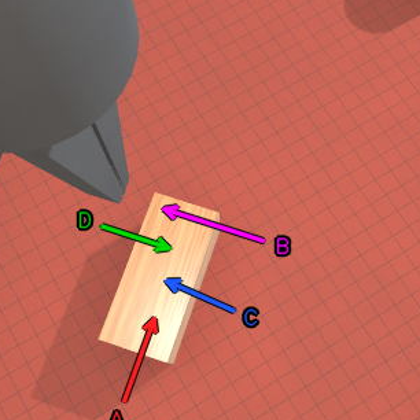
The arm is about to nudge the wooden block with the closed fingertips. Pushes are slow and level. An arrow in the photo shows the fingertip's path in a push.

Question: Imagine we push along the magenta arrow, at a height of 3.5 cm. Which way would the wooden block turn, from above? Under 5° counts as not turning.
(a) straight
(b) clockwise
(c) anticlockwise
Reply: c
